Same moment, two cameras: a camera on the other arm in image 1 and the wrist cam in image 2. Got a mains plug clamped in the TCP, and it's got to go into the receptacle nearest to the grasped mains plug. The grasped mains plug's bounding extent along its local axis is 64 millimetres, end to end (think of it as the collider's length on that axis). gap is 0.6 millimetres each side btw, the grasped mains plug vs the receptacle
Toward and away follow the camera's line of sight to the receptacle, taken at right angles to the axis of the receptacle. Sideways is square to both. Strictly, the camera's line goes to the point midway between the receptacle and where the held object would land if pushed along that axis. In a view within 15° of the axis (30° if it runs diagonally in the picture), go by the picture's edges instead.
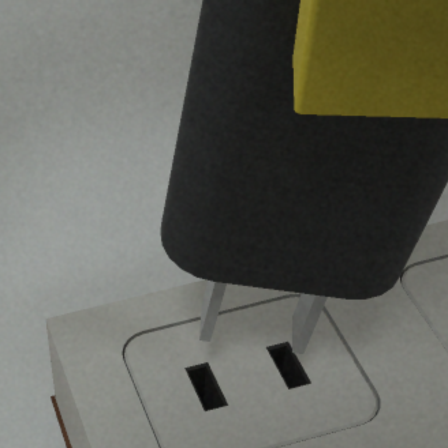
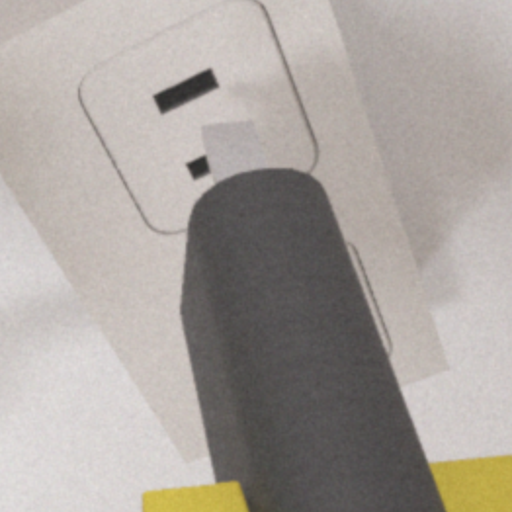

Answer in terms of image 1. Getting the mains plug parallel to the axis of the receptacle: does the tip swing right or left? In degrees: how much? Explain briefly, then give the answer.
Tip at (251, 330)
30 mm back along its center line: (305, 169)
If it were straight, that would be at (272, 158)
The difference has a component of 33.8 px right
At about 8.98 px/mm, that's 33.8 / 8.98 = 3.8 mm
Its rear end leans asin(3.8 / 30) = 7° that way, so its tip points left
=> right, 7 deg
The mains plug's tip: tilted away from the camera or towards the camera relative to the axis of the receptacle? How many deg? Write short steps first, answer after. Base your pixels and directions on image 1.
Tip at (251, 330)
30 mm back along its center line: (305, 169)
If it were straight, that would be at (272, 158)
The difference has a component of 6.6 px towards the camera
At about 5.68 px/mm, that's 6.6 / 5.68 = 1.2 mm
Its rear end leans asin(1.2 / 30) = 2° that way, so its tip points away from the camera
=> away, 2 deg
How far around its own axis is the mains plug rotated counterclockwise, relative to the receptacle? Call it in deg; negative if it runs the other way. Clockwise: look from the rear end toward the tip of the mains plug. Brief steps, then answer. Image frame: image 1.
Across its tip, its midline runs from (200, 324) to (302, 337)
Matched to the receptacle, that would run from (203, 340) to (298, 321)
So it's rolled about 23° clockwise
=> -23
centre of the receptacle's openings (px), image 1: (247, 375)
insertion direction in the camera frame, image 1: [0.06, 0.63, 0.78]
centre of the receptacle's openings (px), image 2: (202, 126)
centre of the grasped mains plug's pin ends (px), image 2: (221, 163)
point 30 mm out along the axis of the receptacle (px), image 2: (262, 264)
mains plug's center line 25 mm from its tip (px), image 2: (262, 308)
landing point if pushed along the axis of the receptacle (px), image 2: (204, 124)
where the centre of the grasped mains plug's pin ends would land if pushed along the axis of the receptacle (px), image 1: (245, 373)
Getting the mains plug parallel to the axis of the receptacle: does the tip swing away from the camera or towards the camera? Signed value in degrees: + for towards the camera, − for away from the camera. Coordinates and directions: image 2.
-5
